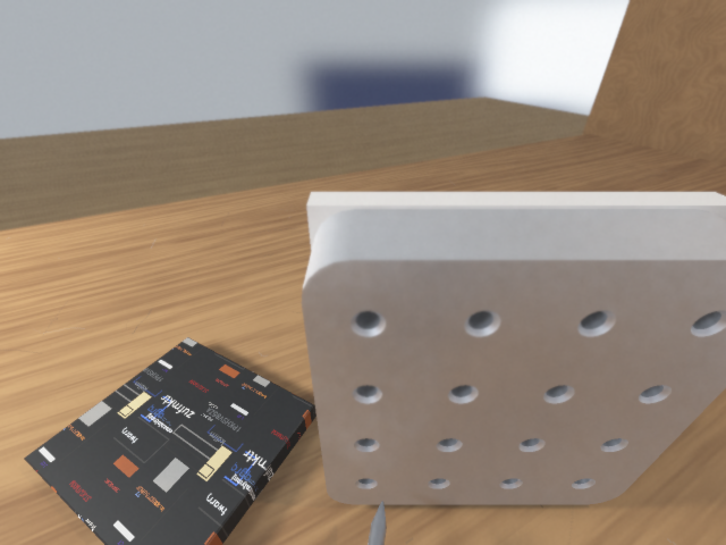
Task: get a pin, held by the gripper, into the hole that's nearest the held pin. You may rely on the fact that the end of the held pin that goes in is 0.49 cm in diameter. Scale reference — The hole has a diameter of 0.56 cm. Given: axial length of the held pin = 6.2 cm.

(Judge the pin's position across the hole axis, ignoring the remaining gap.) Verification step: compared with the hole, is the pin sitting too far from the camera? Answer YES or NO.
NO
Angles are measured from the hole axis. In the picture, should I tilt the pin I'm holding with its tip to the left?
Yes
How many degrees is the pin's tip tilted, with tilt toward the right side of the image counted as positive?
12°
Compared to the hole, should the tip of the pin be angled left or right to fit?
Left.
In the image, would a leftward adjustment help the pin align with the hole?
Yes
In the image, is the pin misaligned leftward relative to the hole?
No
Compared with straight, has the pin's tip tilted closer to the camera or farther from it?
Farther from the camera.
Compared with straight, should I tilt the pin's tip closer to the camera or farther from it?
Closer to the camera.
